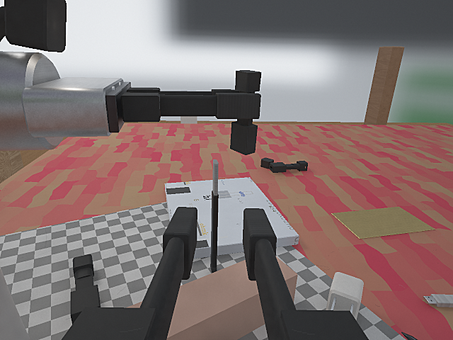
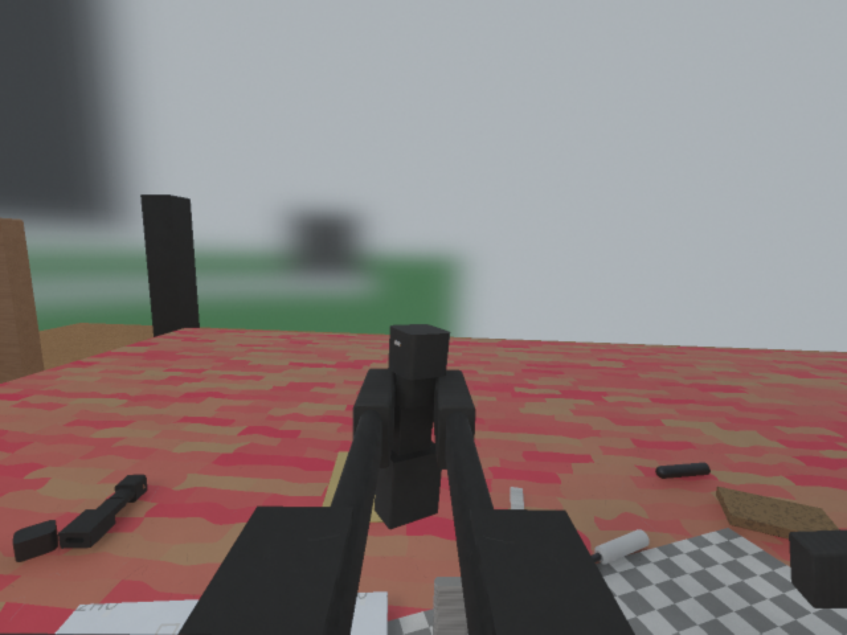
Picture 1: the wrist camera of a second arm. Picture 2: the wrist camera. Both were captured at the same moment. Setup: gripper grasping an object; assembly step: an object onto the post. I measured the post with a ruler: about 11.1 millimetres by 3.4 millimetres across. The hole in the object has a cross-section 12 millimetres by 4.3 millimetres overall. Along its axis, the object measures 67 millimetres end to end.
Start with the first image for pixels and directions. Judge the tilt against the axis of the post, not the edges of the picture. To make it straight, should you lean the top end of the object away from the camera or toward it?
away
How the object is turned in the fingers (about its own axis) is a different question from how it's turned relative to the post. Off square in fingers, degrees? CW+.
-32°
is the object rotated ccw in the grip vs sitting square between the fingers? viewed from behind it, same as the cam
yes
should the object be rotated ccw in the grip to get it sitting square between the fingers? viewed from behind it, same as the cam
no
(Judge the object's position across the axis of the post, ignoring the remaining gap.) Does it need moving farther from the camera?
No.
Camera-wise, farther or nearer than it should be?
Farther
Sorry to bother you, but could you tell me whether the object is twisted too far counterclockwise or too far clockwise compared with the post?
Counterclockwise
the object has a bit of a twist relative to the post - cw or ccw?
ccw
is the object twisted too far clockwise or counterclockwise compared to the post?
counterclockwise
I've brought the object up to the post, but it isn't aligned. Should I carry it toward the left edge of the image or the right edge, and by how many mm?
The left edge, 23 mm
